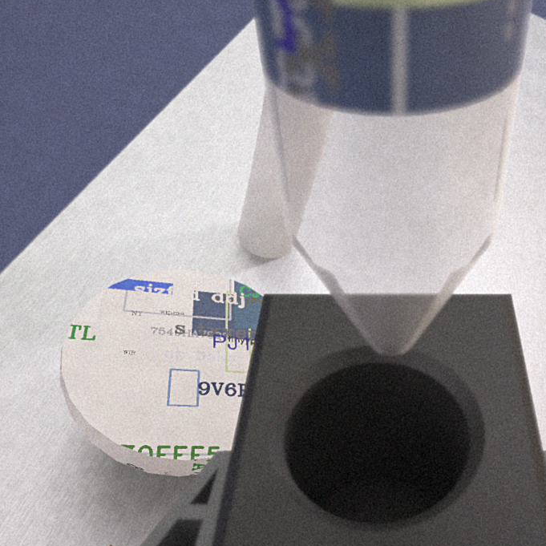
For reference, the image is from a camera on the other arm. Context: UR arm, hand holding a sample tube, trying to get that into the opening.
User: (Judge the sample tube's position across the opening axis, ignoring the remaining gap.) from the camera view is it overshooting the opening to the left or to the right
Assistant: to the right
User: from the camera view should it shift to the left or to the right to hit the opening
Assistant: to the left
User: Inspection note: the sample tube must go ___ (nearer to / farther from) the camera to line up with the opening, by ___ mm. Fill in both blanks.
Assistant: Nearer to, 9 mm
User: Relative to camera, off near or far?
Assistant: Far
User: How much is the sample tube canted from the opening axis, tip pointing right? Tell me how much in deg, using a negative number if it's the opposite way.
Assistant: 0
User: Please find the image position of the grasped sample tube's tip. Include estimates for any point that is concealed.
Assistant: [391, 338]
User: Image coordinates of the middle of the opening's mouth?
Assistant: [376, 426]
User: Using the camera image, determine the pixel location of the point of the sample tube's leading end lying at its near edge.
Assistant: [391, 355]
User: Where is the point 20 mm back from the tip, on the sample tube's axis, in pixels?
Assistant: [391, 232]
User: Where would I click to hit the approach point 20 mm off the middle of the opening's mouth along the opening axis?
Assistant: [374, 334]
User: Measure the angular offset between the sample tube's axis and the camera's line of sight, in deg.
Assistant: 42
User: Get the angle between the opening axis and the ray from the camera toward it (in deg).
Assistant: 34
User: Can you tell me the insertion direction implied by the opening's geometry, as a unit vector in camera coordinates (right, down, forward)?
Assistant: [0.00, 0.73, 0.68]
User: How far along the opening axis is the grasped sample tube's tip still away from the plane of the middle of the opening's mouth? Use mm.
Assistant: 9 mm
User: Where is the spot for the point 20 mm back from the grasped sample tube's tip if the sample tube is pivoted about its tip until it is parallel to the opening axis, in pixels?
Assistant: [391, 232]
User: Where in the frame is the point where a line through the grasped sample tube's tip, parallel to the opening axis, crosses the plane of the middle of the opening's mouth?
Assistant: [391, 376]
